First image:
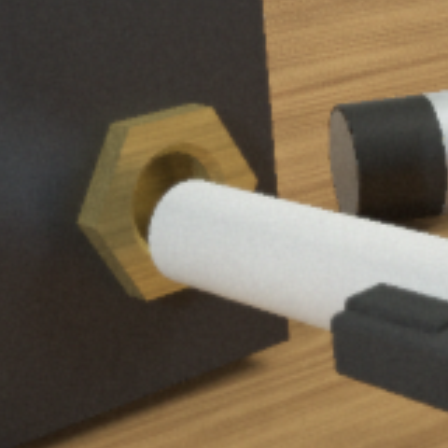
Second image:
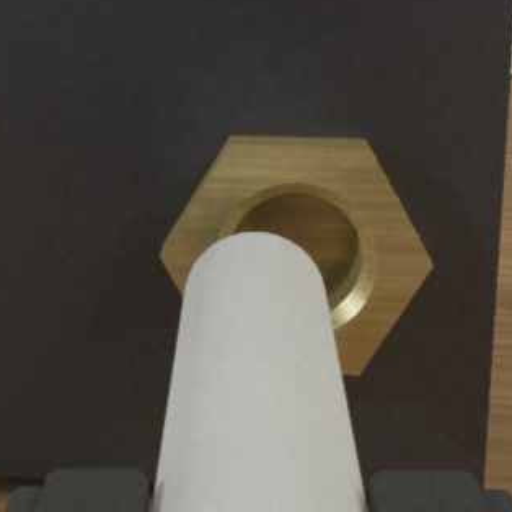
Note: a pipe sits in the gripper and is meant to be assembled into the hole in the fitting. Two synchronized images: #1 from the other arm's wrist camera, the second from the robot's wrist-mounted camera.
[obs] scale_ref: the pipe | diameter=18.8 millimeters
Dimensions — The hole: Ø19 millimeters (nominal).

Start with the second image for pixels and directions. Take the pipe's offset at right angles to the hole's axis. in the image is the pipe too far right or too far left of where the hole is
too far left
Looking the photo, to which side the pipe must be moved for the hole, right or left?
Right
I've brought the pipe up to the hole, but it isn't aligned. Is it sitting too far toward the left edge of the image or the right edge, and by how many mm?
The left edge, 5.9 mm
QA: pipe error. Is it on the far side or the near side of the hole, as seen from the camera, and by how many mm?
Far side, 1.6 mm
